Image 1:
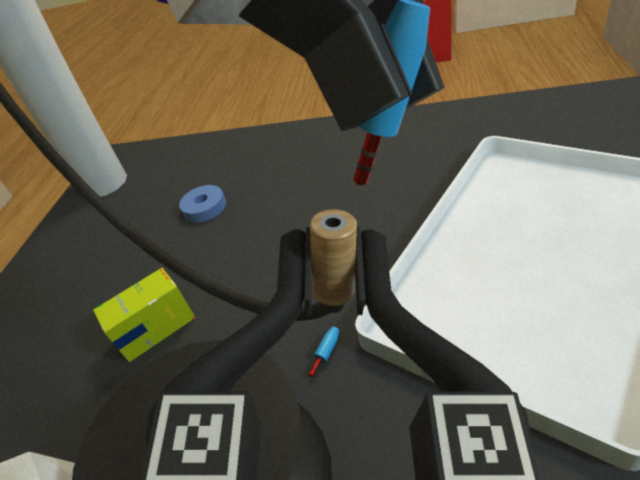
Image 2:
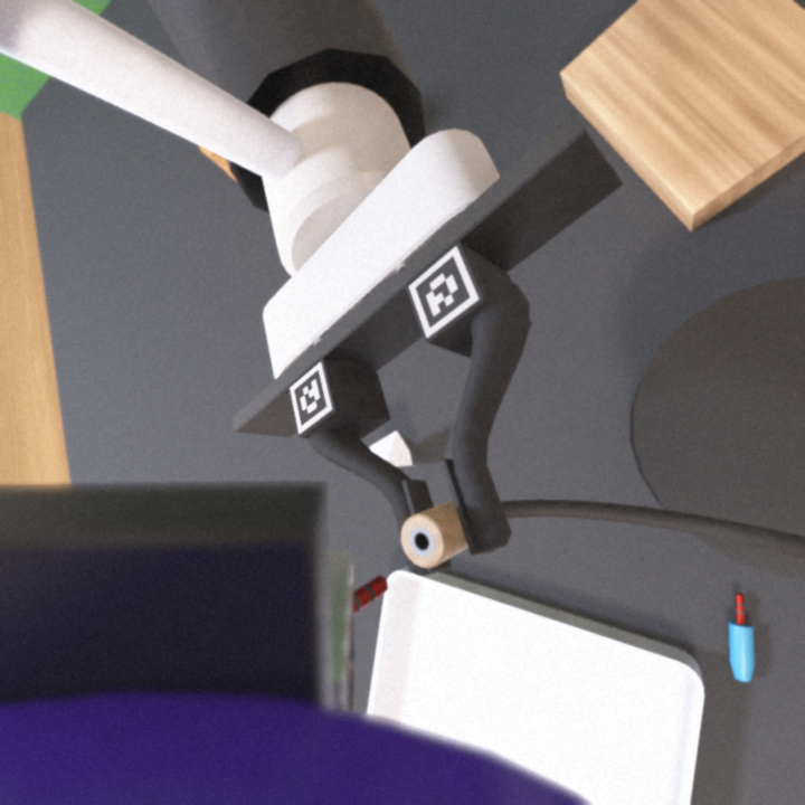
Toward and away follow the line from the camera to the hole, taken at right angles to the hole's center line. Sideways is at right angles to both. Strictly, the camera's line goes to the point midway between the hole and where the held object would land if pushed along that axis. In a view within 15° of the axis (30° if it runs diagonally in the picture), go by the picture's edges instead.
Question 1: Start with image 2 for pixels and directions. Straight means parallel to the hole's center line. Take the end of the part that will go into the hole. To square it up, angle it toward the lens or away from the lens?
Away from the lens

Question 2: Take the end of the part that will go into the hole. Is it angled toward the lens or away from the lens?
Toward the lens

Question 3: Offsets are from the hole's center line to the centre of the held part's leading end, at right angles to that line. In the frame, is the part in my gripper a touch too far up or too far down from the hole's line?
down

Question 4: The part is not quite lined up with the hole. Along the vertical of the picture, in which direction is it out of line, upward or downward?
Downward

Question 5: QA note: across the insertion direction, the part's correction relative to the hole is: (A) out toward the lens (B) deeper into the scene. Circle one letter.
A

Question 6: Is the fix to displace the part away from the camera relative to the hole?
No

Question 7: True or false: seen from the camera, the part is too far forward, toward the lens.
False

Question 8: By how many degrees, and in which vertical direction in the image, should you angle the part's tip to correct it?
4° down

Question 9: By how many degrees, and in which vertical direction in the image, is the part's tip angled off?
4° up
